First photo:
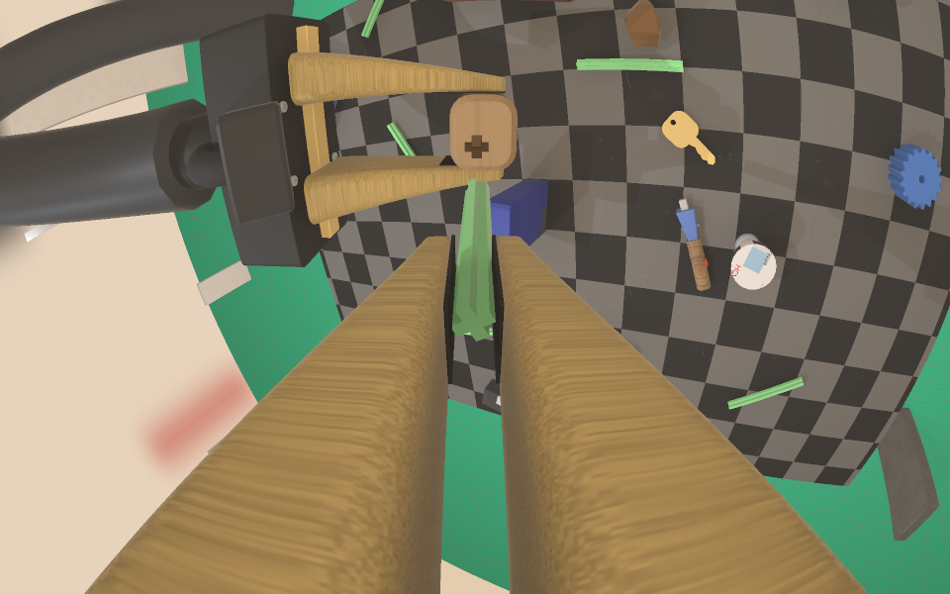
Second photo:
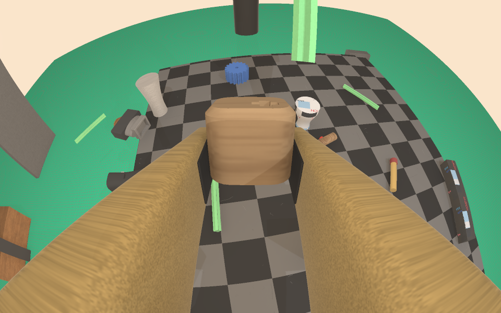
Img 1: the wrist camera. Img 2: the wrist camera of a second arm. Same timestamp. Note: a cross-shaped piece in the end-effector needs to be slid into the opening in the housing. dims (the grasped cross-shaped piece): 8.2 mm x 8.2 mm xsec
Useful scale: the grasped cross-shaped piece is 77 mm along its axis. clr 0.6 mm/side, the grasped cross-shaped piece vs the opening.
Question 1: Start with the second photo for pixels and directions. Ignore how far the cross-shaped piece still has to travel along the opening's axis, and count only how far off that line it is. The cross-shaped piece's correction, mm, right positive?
-12.5 mm

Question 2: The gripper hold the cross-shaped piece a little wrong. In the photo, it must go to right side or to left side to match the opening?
Left side

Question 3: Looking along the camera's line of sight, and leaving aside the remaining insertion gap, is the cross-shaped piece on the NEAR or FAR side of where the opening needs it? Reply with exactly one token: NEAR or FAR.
FAR

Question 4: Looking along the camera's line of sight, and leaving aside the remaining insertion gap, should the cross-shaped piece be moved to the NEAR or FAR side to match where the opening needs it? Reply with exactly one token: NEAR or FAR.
NEAR
